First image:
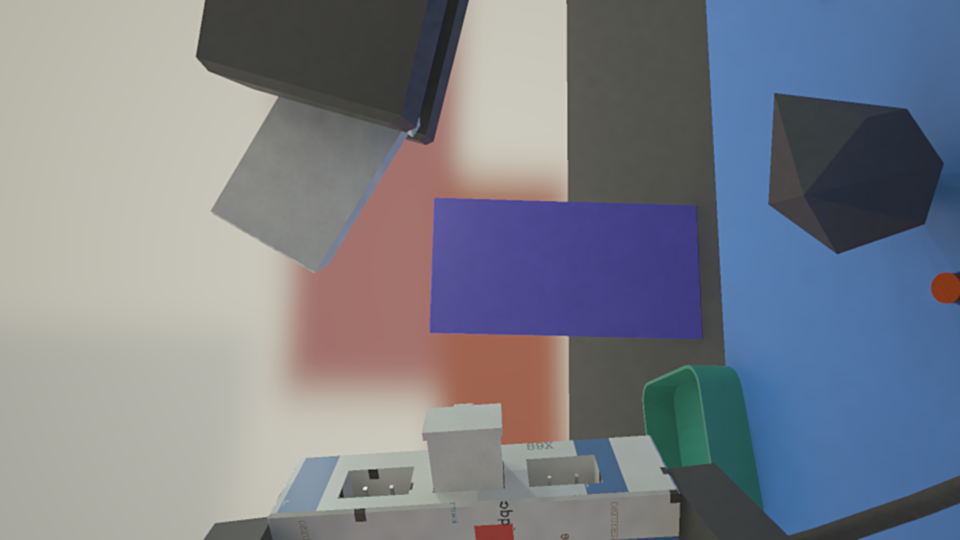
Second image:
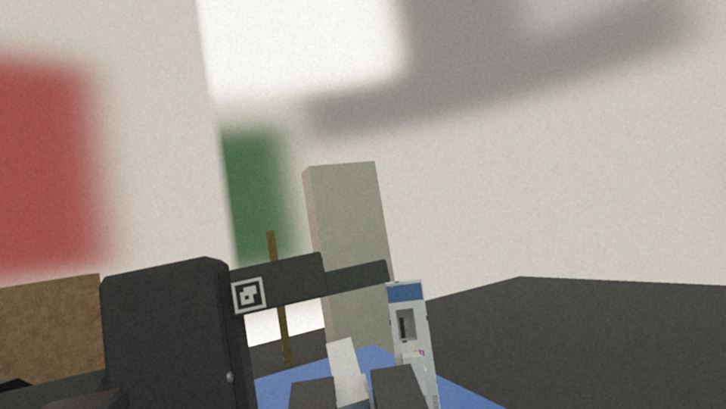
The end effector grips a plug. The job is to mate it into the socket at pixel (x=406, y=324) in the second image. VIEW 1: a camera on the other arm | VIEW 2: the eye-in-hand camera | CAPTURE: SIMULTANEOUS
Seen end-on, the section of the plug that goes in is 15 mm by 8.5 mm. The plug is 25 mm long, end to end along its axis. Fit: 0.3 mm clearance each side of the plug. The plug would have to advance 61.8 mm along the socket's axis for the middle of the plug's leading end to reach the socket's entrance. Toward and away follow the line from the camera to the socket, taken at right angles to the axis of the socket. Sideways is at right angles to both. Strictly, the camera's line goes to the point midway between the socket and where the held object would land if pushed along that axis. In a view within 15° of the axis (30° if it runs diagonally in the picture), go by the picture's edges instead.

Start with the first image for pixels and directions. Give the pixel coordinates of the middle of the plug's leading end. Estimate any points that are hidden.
[272, 241]
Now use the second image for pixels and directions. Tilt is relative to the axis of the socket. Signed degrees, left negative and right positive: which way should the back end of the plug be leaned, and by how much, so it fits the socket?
-16°
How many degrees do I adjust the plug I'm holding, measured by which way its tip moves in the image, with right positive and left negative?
16°
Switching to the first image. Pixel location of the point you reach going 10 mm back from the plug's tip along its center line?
[310, 179]
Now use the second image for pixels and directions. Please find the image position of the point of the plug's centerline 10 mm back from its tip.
[347, 379]
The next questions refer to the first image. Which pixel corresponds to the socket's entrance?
[377, 481]
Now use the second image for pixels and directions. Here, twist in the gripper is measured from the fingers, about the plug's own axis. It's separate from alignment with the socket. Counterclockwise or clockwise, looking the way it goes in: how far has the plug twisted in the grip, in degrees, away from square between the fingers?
counterclockwise, 4 degrees
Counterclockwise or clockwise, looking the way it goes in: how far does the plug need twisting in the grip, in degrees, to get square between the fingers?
clockwise, 4 degrees
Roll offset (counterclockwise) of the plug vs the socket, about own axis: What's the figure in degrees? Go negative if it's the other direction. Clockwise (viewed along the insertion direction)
+4
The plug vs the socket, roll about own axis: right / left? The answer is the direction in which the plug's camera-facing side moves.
left
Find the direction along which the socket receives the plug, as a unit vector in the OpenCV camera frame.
[0.06, 0.19, 0.98]
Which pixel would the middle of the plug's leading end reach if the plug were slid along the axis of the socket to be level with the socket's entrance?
[355, 331]
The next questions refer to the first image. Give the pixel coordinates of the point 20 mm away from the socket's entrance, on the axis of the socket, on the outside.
[363, 403]
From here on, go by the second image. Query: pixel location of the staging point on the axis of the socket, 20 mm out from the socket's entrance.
[408, 330]
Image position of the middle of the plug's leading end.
[341, 355]
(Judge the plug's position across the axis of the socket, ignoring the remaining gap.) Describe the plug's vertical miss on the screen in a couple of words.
Too far down
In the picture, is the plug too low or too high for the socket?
It's too low in the picture.
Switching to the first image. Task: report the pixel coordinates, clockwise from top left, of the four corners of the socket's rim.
[348, 470], [414, 466], [408, 494], [337, 498]
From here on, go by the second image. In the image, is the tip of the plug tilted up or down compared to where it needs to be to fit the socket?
up
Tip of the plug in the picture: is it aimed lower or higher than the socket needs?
higher
